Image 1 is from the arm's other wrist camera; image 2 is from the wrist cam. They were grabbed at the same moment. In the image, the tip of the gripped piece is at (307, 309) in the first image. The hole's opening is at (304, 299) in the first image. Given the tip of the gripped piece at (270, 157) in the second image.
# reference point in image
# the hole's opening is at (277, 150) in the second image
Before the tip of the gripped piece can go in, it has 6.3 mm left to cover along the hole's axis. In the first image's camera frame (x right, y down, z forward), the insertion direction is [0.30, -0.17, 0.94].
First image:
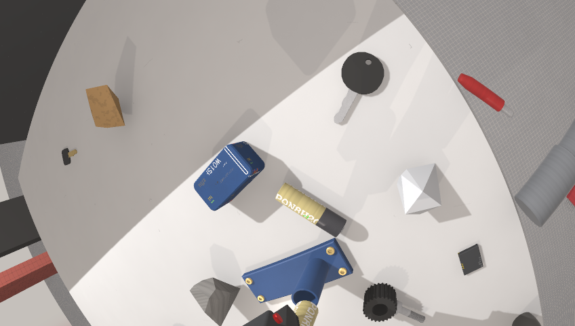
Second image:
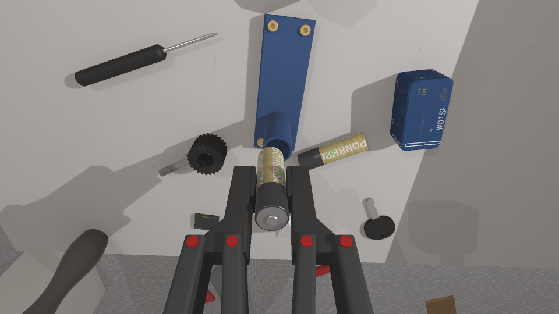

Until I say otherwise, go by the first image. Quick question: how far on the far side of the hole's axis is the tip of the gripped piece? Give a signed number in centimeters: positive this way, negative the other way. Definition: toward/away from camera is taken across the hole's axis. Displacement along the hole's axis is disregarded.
0.14
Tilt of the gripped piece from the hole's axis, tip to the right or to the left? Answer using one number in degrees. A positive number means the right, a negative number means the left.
2
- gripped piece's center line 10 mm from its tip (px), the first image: (302, 319)
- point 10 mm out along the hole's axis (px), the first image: (300, 309)
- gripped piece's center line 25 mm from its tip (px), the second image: (271, 183)
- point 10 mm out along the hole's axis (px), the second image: (277, 159)
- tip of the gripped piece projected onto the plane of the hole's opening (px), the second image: (270, 152)
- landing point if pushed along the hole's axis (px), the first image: (309, 302)
